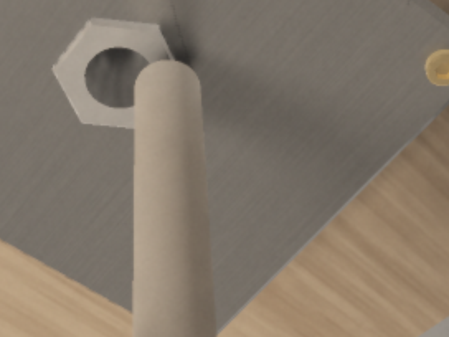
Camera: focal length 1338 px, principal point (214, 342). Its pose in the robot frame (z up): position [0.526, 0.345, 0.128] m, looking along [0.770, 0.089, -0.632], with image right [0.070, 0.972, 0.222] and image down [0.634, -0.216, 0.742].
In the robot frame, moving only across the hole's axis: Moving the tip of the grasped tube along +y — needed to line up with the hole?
no
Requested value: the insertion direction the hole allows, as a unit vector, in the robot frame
[0.16, 0.17, -0.97]
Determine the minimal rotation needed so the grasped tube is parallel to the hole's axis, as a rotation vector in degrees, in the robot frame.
[0, 0, 0]
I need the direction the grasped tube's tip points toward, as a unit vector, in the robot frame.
[0.16, 0.17, -0.97]
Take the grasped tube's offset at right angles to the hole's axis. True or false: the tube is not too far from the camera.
True
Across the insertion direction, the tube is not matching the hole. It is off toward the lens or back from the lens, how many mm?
Toward the lens, 0.8 mm.
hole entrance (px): (119, 78)
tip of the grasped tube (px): (167, 89)
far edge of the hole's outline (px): (119, 108)
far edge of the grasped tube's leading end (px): (167, 118)
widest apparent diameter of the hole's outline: 69 px
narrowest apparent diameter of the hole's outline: 61 px
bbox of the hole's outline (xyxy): [84, 47, 153, 108]
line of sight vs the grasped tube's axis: 30.1°
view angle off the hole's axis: 29.9°
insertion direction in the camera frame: [-0.04, -0.66, 0.75]
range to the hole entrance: 18.3 cm
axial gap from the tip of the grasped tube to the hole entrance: 4.0 mm
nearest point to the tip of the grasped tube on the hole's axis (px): (118, 93)
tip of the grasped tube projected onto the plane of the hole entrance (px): (167, 74)
